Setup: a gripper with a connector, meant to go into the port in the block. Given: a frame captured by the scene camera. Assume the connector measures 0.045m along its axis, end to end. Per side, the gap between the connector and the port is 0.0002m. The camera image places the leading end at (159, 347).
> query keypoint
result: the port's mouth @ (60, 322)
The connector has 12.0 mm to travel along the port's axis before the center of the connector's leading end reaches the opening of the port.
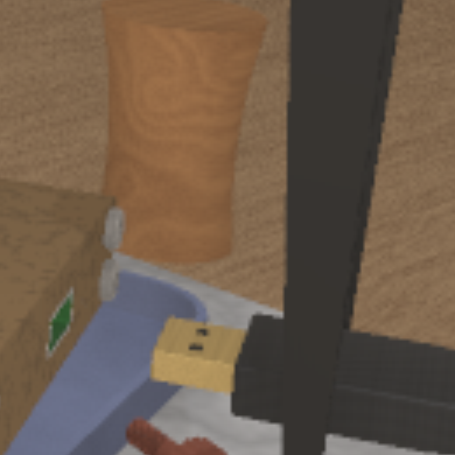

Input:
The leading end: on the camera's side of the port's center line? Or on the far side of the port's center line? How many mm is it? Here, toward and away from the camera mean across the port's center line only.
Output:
Can't tell exactly from this view: probably between 10.0 mm to the far side and 21.0 mm to the far side. I'd look again from closer, or from another side.
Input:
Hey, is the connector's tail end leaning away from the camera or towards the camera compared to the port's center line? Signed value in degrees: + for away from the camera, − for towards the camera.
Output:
0
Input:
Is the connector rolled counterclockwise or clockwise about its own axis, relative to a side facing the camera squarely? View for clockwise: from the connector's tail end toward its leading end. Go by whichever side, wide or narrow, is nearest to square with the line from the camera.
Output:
counterclockwise
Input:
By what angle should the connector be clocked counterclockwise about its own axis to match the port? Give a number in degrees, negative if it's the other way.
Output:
-4
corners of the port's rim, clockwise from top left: (72, 291), (69, 324), (48, 355), (51, 321)
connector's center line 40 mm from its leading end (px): (441, 399)
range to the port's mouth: 27.6 cm
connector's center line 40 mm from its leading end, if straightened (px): (441, 399)
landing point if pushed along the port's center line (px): (78, 332)
